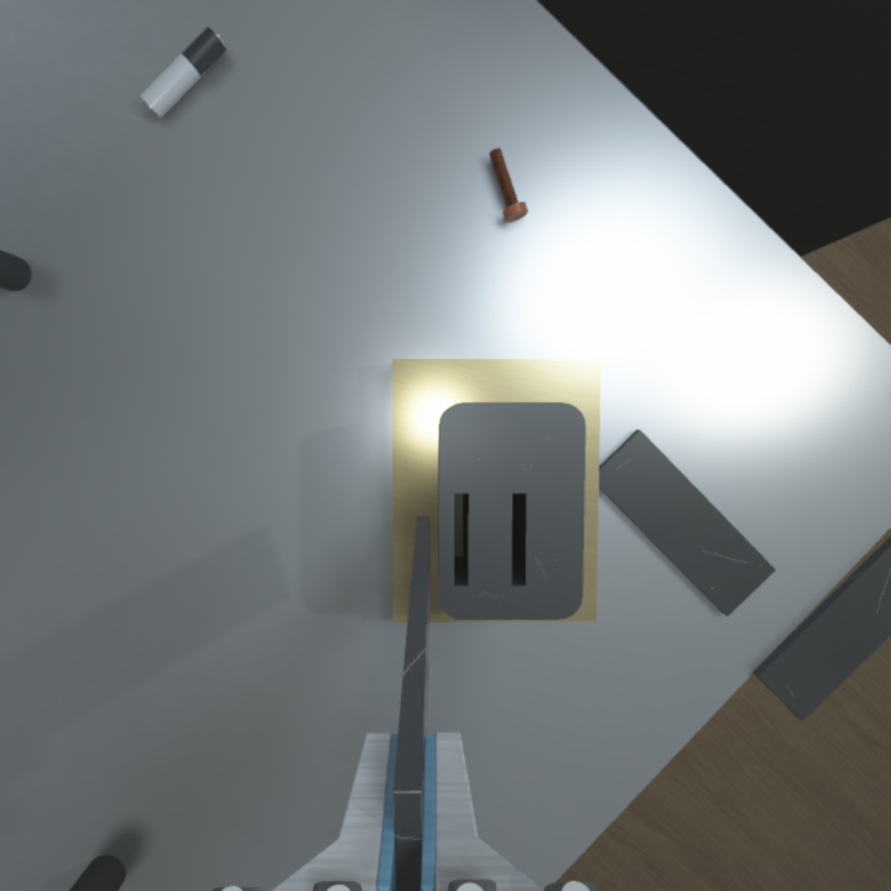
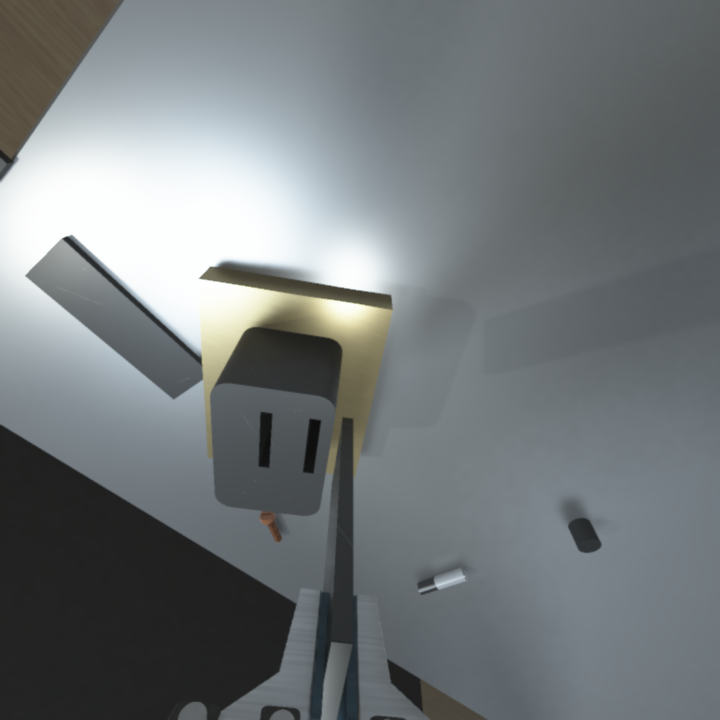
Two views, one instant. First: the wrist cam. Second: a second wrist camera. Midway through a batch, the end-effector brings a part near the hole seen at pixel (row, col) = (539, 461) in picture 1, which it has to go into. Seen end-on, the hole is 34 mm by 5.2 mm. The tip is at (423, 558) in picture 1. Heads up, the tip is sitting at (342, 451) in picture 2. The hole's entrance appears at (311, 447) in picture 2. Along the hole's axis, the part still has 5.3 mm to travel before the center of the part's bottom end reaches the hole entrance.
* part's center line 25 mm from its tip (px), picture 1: (421, 601)
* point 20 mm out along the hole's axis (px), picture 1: (464, 554)
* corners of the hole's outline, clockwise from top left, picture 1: (454, 493), (468, 493), (468, 585), (454, 585)
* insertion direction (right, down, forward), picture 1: [-0.02, -0.06, 1.00]
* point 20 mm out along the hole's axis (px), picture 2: (305, 482)
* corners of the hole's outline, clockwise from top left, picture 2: (309, 418), (321, 420), (313, 473), (302, 472)
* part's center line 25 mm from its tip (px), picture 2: (340, 486)
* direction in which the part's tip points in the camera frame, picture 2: [-0.02, -0.31, 0.95]
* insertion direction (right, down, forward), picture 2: [0.03, -0.54, 0.84]
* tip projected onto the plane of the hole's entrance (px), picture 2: (342, 443)
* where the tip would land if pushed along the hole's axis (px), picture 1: (423, 554)
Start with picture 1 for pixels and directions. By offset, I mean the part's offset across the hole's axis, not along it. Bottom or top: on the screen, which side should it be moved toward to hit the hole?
top
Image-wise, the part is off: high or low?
Low
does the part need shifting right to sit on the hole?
yes
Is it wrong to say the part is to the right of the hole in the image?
Yes
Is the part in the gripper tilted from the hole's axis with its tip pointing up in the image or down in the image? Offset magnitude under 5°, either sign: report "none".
up
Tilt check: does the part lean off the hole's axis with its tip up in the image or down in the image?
up
